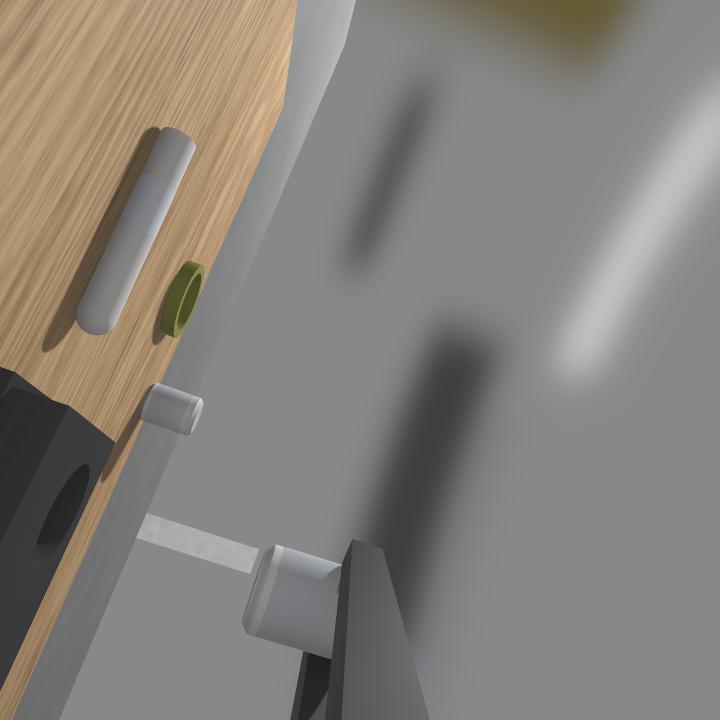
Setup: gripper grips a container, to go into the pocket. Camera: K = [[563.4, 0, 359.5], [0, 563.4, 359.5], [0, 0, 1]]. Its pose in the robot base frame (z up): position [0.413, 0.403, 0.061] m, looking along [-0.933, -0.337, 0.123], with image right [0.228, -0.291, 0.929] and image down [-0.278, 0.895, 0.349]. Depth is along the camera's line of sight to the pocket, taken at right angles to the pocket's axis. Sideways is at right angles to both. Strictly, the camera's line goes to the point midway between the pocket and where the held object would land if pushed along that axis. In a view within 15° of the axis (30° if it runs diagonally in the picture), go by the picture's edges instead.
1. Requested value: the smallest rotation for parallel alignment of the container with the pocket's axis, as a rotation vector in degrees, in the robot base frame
[-1, -4, 0]
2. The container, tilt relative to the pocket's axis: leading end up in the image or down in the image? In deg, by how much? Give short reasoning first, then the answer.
Leading end at [253, 585]
20 mm back along its center line: [330, 608]
If it were straight, that would be at [329, 609]
The difference has a component of 0.7 px up in the image
At about 4.36 px/mm, that's 0.7 / 4.36 = 0.2 mm
Its back end leans asin(0.2 / 20) = 1° that way, so its leading end points down in the image
Final answer: 1° down
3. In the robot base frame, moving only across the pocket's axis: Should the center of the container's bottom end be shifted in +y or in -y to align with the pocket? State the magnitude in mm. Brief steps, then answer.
Move down in the image ≈ -2.4 mm, along [0.06, 1.00, 0.00]
Move away from the camera ≈ -0.5 mm, along [-1.00, 0.06, 0.00]
y: -2.4 × 1.0 + -0.5 × 0.06 = -2.4 mm
Final answer: 2.4 mm -y
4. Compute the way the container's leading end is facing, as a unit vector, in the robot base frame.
[-0.06, 0.01, -1.00]
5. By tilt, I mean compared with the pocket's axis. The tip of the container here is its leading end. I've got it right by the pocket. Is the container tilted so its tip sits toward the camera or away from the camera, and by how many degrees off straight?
Tip away from the camera, 4°
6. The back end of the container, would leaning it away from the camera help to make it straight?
Yes
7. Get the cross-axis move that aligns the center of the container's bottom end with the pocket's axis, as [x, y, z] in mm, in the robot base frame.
[0.3, -2.4, 0.0]
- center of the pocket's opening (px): [63, 513]
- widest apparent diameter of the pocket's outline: 114 px
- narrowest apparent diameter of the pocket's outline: 26 px
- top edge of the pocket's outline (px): [87, 464]
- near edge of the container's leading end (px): [254, 585]
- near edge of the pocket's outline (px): [50, 509]
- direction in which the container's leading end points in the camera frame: [-0.94, -0.32, -0.07]
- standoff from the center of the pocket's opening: 48.3 mm
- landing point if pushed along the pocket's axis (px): [59, 524]
